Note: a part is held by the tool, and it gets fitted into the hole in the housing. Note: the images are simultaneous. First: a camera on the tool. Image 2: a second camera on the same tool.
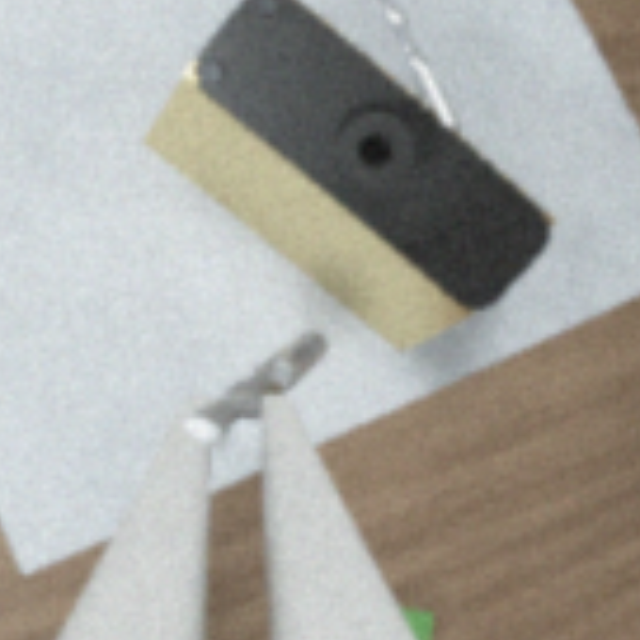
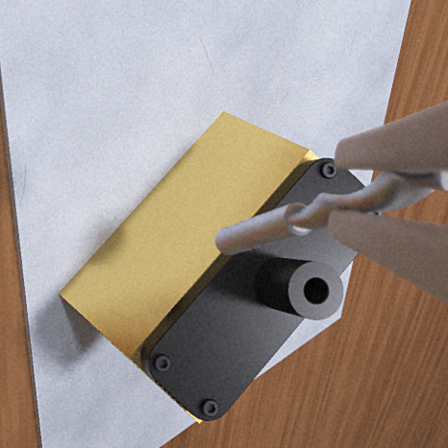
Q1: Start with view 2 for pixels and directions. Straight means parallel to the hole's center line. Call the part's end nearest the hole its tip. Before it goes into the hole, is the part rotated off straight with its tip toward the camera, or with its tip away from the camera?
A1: It's rotated with its tip toward the camera.
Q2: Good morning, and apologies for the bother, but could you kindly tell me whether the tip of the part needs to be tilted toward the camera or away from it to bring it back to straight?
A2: Away
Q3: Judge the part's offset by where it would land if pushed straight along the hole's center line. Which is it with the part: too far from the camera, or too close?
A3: Too close to the camera, 38 mm.
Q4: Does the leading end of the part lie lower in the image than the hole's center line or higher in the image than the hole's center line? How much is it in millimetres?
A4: 10 mm higher
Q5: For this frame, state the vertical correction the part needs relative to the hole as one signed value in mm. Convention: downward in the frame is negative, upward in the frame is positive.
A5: -10 mm
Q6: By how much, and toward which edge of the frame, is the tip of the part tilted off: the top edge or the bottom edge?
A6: 11° toward the bottom edge
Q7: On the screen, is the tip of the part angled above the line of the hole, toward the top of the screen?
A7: No
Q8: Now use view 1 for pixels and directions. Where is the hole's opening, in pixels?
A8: (375, 150)
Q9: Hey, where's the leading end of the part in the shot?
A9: (312, 346)
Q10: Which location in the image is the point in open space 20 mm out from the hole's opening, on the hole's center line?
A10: (378, 163)
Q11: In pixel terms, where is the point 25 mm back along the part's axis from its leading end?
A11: (283, 370)
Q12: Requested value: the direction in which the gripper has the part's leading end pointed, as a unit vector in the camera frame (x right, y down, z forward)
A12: [0.28, -0.22, 0.93]
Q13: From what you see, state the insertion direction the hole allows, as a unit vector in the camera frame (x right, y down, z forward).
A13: [0.10, -0.35, 0.93]
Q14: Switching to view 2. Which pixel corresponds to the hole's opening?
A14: (316, 290)
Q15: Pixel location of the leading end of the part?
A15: (226, 241)
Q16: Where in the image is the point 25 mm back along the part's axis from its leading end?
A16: (282, 224)
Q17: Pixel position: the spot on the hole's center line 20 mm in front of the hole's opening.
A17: (354, 298)
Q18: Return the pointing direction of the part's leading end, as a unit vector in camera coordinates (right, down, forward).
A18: [-0.25, 0.25, 0.94]
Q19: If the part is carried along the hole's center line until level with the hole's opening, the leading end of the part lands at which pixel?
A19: (194, 239)
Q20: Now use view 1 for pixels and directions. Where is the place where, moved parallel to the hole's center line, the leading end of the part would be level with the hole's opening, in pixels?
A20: (315, 314)
